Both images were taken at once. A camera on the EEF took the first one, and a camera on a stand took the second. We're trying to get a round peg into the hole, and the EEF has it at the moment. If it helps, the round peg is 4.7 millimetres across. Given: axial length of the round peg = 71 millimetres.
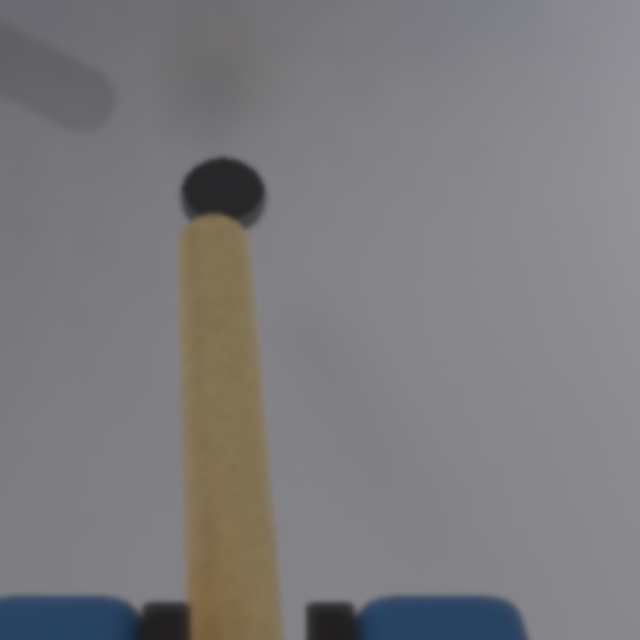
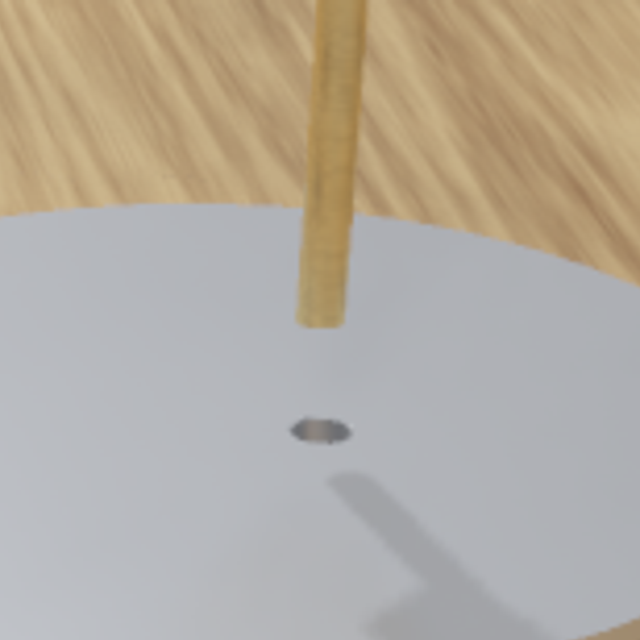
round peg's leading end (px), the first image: (213, 247)
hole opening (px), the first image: (222, 198)
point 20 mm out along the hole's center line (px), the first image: (219, 334)
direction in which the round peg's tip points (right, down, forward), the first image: [-0.04, -0.48, 0.88]
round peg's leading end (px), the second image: (320, 320)
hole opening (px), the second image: (321, 430)
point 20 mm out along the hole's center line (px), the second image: (335, 236)
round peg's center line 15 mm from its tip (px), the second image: (331, 167)
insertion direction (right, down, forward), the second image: [0.04, 0.85, 0.53]
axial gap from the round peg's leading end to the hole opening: 12.2 mm
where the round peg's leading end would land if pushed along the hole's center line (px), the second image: (312, 438)
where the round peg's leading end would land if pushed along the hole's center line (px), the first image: (215, 170)
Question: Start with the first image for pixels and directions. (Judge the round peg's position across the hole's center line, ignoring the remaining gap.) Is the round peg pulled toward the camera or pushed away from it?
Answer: pulled
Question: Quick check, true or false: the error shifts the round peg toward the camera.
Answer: True
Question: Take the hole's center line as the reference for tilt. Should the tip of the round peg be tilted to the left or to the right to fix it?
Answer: The tip should be tilted to the right.
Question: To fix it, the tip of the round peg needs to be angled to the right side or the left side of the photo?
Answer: It needs to be angled to the right side.
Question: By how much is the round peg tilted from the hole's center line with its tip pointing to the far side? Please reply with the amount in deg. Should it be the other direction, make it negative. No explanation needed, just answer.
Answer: -3.1
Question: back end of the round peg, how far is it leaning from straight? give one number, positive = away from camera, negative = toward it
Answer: +3.1°
